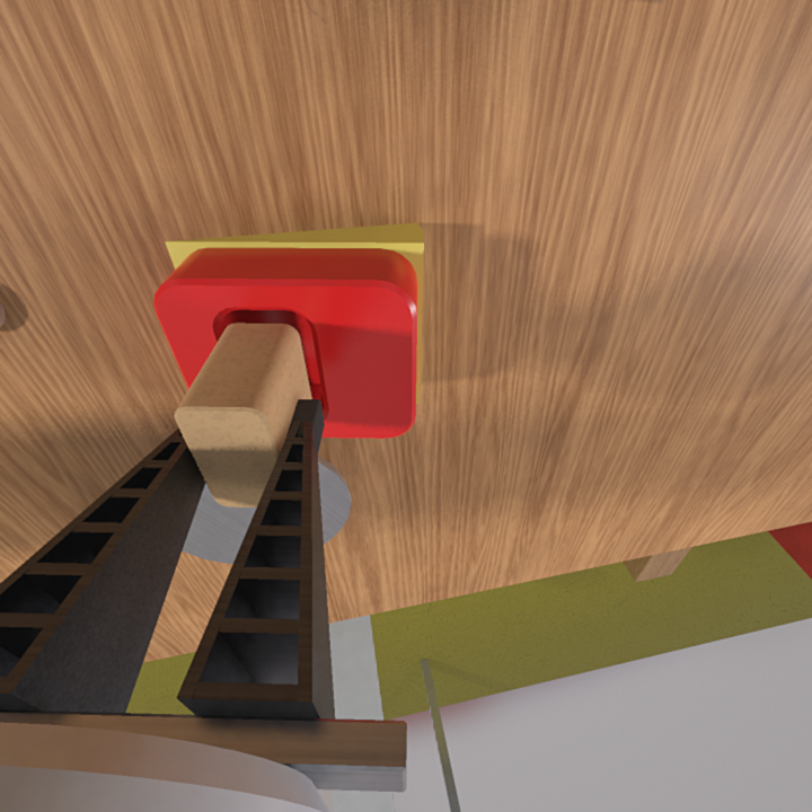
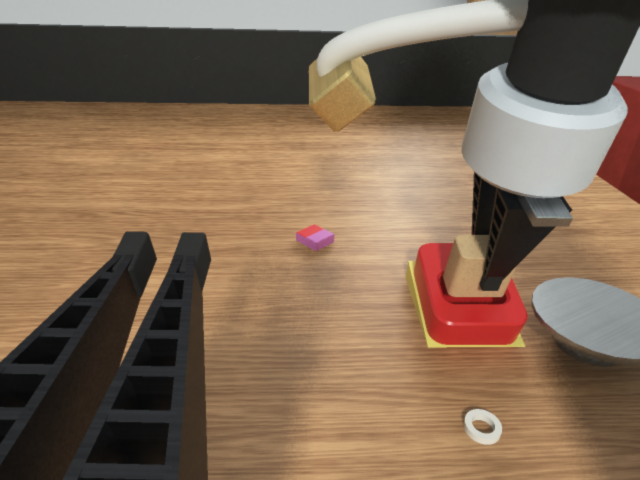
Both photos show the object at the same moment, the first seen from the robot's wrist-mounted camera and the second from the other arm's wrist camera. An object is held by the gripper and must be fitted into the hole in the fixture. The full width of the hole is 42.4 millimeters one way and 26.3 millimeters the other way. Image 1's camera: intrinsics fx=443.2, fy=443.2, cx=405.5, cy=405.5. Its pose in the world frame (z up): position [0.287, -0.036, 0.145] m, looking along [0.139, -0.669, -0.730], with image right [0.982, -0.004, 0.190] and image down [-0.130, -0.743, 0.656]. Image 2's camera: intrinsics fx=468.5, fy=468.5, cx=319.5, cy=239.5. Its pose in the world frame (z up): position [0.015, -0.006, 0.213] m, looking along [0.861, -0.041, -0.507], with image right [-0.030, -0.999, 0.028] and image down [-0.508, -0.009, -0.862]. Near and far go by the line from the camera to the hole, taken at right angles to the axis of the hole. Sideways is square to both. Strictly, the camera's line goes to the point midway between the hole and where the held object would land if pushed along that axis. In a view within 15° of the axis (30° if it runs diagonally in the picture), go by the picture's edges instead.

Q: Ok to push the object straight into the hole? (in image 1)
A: Yes. It's lined up and straight, so guide it straight in.
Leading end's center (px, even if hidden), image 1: (273, 374)
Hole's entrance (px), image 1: (275, 373)
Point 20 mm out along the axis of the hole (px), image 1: (257, 416)
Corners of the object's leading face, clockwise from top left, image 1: (225, 323), (295, 324), (314, 417), (254, 416)
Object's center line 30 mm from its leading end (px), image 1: (244, 446)
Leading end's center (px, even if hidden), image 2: (472, 285)
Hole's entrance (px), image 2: (473, 287)
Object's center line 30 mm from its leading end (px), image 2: (485, 253)
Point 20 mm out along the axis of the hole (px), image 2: (481, 266)
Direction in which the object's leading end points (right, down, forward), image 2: [-0.03, 0.73, 0.68]
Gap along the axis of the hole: 1.8 mm
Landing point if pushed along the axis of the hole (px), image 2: (472, 287)
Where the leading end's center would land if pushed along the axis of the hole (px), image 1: (274, 371)
